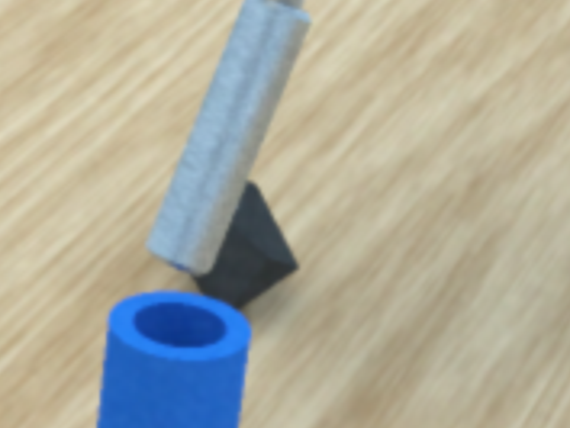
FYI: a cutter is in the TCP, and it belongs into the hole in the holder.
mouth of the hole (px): x=179, y=325
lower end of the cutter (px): x=174, y=263
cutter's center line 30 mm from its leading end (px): x=258, y=57
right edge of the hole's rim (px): x=227, y=330
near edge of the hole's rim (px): x=177, y=347
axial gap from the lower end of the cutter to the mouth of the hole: 2 mm
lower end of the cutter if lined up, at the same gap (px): x=181, y=314
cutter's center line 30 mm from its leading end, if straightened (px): x=199, y=58
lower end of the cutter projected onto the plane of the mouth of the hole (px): x=173, y=273
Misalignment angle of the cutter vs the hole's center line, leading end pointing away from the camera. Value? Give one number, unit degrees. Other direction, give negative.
-16.9
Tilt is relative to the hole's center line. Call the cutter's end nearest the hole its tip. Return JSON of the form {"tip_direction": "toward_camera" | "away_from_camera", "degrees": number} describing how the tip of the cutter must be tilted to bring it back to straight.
{"tip_direction": "away_from_camera", "degrees": 16.9}
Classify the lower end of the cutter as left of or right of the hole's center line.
left
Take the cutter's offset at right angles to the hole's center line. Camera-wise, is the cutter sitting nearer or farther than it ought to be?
farther
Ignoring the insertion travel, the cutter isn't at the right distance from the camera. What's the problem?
It's too far from the camera.
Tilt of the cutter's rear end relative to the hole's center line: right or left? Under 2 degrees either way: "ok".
right
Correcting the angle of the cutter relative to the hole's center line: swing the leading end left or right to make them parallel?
right
